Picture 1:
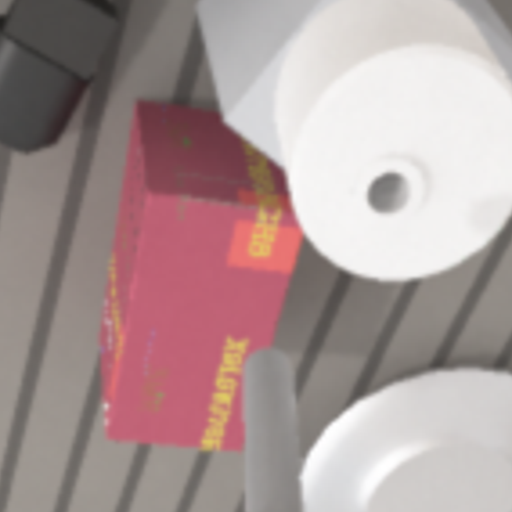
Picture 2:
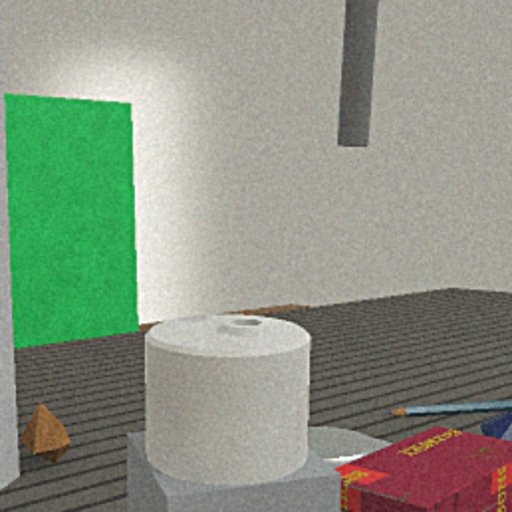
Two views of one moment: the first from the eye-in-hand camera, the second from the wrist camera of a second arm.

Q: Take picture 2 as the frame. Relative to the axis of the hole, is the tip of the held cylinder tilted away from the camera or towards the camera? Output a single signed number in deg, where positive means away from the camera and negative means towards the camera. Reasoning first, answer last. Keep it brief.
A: If it were straight, the held cylinder would be seen about 90° from end-on
It's seen about 85° from end-on
Its back end leans 90 - 85 = 5° towards the camera, so its tip points away from the camera
Answer: 5

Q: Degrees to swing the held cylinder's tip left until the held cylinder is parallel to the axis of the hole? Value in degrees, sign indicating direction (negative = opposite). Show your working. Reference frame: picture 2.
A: Tip at (352, 145)
30 mm back along its center line: (360, 20)
If it were straight, that would be at (357, 20)
The difference has a component of 2.9 px right
At about 4.16 px/mm, that's 2.9 / 4.16 = 0.7 mm
Its back end leans asin(0.7 / 30) = 1° that way, so its tip points left
Answer: -1

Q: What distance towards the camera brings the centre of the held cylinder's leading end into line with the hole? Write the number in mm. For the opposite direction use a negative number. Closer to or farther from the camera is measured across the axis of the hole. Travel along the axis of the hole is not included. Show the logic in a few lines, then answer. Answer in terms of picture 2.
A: Picture 2: tip at (352, 145), hole at (246, 322)
Picture 1: tip at (267, 368), hole at (388, 193)
Let g be the gap along the axis, d the offset away from picture 2's camera, and s the offset to the right in picture 2
s ≈ 26.6 mm
In picture 2 it looks 44.9 mm out along the axis: 0.98 g + 0.22 d - 0.01 s = 44.9
In picture 1 it looks 17.7 mm out along the axis: 0.46 g + 0.89 d + 0.05 s = 17.7
Solving: g = 47.5 mm, d = -6.1 mm
Answer: -6.1
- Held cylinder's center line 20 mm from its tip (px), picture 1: (271, 437)
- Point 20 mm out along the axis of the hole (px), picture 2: (247, 249)
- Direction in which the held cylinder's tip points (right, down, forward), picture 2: [-0.02, 0.96, 0.27]
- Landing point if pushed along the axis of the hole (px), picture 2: (345, 330)
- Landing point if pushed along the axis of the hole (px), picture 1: (247, 229)
